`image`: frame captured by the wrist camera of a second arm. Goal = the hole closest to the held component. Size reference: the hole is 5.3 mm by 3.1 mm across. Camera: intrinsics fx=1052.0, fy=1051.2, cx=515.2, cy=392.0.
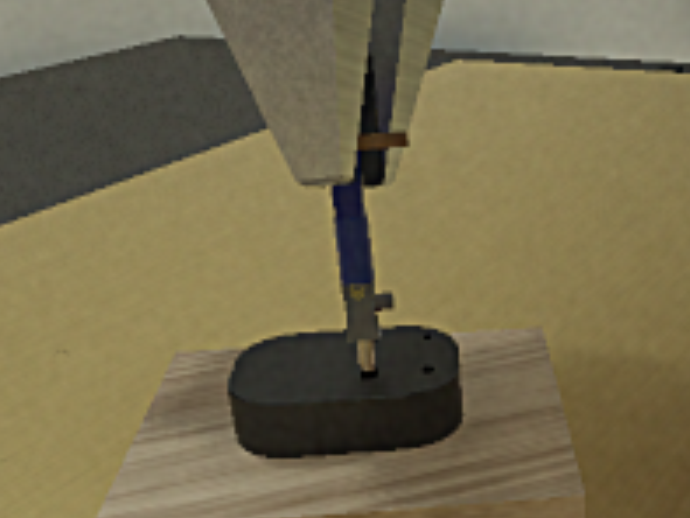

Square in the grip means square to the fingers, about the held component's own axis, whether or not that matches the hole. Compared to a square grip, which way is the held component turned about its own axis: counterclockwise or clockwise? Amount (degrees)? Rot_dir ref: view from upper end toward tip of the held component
Unclear from this view: somewhere between 17 degrees clockwise and 47 degrees counterclockwise. I'd look again from closer, or from another side.
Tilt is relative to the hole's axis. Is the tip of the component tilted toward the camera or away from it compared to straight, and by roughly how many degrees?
Toward the camera, 16°
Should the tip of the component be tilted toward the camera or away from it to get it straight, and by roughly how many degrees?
Away from the camera, 16°
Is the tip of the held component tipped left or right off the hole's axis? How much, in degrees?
0 degrees
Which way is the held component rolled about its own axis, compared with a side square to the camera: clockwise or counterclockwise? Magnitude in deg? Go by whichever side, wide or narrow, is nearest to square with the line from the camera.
Unclear from this view: somewhere between 46 degrees clockwise and 18 degrees counterclockwise. A closer look or another angle would help.
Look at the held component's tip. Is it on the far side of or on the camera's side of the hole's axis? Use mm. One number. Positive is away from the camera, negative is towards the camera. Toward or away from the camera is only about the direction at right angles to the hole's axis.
-0.1
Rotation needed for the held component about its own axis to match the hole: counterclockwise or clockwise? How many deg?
Can't tell exactly from this view: somewhere between 52 degrees clockwise and 12 degrees counterclockwise. I'd look again from closer, or from another side.
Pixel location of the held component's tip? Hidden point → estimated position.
(368, 369)
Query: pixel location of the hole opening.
(368, 373)
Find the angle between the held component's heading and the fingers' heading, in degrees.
6 degrees
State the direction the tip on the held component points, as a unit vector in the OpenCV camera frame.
[0.08, 0.97, 0.21]
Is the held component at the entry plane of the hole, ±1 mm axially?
Yes
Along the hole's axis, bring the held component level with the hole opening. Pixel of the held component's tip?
(368, 373)
